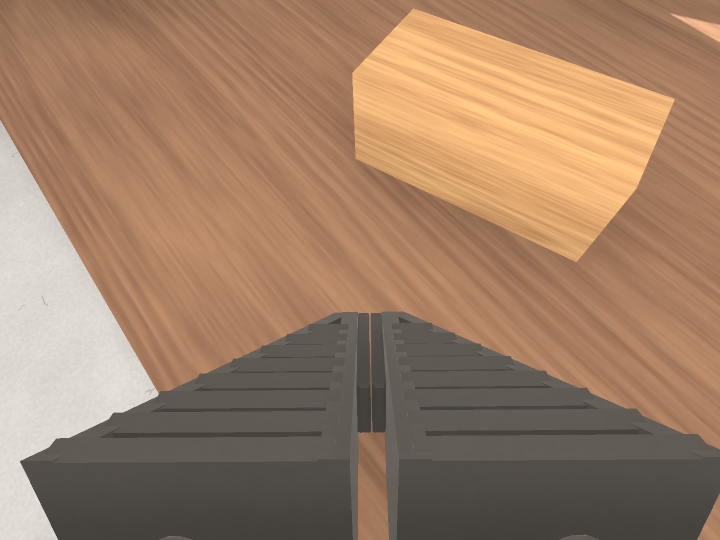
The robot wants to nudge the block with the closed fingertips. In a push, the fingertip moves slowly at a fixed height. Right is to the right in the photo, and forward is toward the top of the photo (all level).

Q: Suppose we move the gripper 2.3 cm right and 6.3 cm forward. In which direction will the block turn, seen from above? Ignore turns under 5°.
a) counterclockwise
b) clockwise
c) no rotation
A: b

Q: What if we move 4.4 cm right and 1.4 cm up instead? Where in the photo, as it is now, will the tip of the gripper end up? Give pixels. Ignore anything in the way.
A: (640, 300)

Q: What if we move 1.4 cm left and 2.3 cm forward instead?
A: (303, 235)
